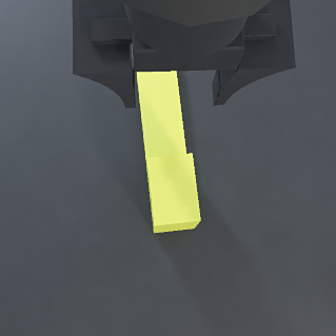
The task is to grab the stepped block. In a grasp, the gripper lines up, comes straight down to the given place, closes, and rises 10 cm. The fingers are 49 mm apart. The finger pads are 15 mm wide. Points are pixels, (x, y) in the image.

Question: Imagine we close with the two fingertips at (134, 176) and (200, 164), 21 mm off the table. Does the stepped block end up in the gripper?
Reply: Yes.
